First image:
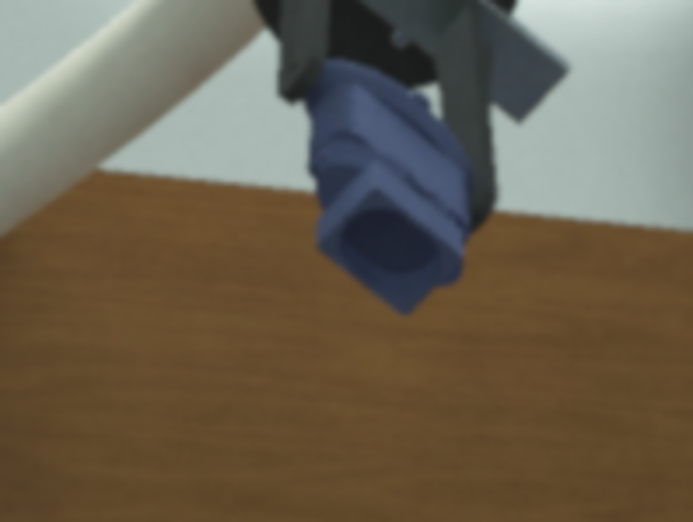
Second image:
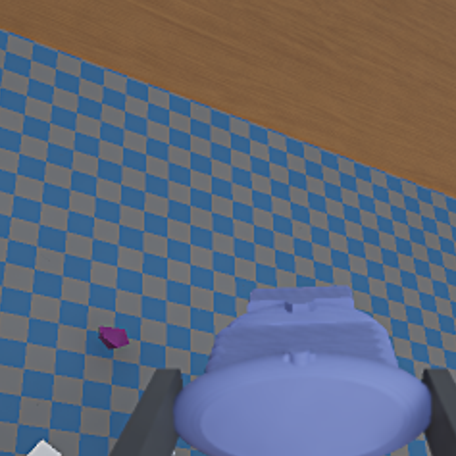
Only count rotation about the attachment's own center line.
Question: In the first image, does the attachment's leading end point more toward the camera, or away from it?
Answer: toward

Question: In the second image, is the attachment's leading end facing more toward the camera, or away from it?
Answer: away

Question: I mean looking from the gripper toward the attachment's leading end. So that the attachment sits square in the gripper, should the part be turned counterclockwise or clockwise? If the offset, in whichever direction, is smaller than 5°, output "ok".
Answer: ok
